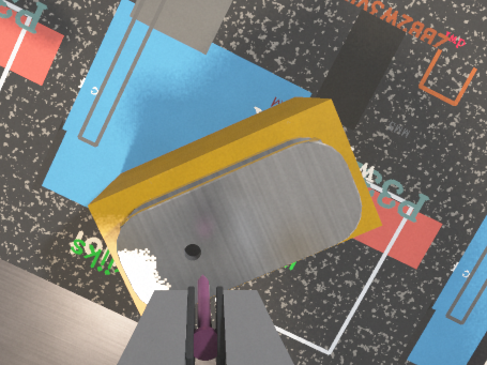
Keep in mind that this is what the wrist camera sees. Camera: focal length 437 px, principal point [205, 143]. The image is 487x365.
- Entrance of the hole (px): [192, 252]
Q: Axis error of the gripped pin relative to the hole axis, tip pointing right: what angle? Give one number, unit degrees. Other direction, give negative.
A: -1
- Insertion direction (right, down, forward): [0.00, -0.12, 0.99]
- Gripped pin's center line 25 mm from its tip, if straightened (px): [201, 330]
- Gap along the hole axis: 14.1 mm
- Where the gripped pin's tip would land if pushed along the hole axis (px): [203, 254]
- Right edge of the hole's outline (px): [201, 252]
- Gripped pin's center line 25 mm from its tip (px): [204, 331]
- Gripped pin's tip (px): [202, 275]
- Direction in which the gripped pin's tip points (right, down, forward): [-0.02, -0.13, 0.99]
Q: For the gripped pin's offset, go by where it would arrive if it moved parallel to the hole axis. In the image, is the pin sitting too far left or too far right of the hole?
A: Right
